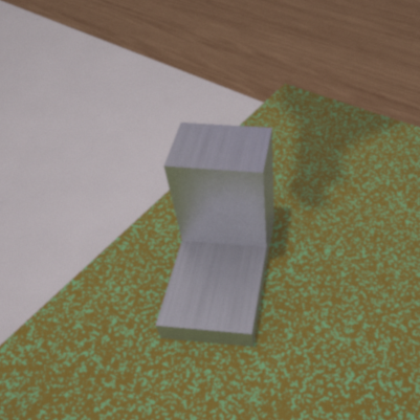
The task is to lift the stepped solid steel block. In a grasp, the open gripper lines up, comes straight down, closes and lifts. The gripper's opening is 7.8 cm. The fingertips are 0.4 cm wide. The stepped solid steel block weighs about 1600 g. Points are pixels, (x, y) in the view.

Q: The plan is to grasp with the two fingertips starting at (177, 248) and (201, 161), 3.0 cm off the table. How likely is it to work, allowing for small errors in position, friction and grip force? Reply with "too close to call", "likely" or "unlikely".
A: too close to call
